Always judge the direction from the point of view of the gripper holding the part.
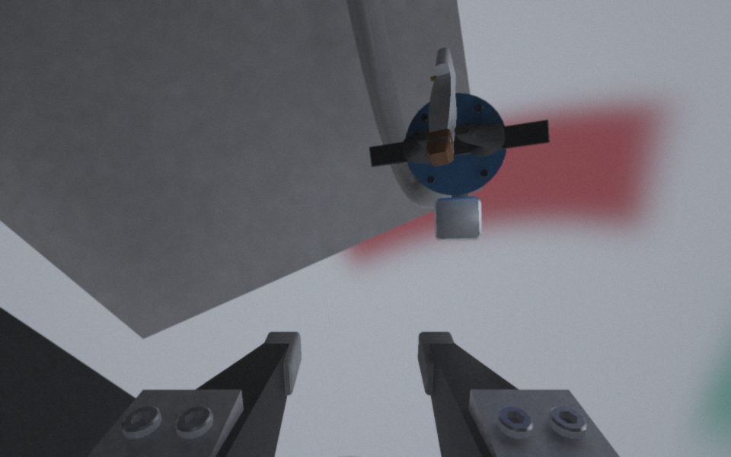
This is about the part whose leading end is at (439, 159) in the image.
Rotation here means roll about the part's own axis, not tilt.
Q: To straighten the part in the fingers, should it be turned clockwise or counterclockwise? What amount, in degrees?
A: 7° counterclockwise
